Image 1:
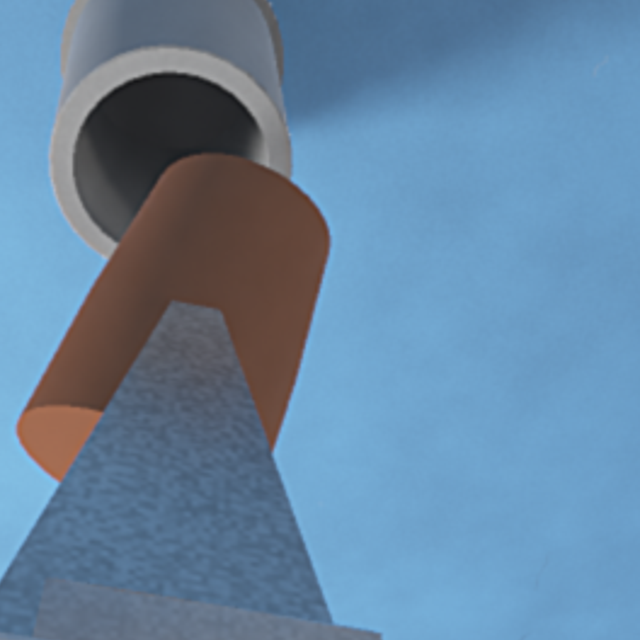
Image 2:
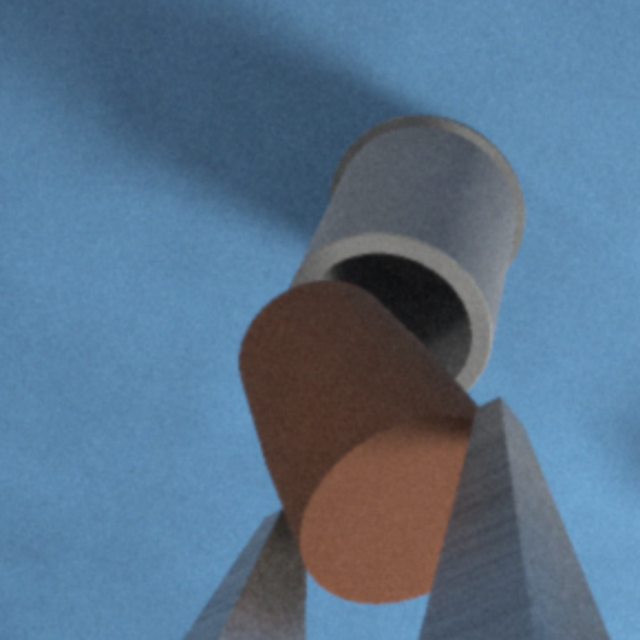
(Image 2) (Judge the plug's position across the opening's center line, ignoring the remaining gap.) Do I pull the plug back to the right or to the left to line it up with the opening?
right
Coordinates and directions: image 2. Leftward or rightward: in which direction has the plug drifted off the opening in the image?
Leftward
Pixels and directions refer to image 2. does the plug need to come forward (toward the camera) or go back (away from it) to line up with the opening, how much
back, 4 mm
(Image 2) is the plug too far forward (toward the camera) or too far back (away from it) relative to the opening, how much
too far forward, 4 mm
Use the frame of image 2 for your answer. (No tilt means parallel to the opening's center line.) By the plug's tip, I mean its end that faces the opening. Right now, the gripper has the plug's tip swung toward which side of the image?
Left
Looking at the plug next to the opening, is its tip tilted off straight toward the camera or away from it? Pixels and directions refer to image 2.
Its tip is tilted off away from the camera.
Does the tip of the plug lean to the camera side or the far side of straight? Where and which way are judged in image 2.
It leans to the far side, by 13.3°.
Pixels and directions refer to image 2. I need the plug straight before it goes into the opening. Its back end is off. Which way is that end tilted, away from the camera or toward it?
Toward the camera.
